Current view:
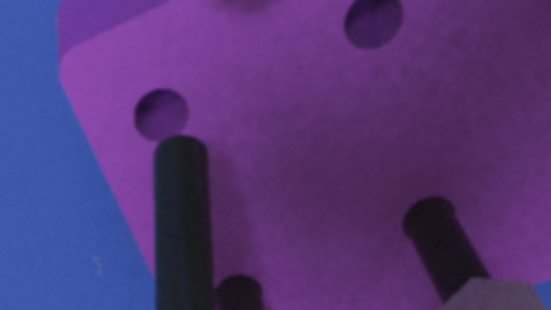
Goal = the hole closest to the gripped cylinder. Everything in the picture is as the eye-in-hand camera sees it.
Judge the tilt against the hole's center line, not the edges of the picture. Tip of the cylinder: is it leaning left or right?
Right.
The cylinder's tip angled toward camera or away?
toward
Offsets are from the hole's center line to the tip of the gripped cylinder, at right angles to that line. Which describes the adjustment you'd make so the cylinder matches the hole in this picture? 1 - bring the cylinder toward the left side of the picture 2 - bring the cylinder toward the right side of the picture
1
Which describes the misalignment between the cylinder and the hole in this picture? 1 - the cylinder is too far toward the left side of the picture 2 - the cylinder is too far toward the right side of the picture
2
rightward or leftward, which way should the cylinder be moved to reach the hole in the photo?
leftward
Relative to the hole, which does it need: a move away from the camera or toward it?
away
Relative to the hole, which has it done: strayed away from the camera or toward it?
toward
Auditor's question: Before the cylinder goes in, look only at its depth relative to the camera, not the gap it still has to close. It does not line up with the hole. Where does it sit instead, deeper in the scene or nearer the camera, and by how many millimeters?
Nearer the camera, 1.1 mm
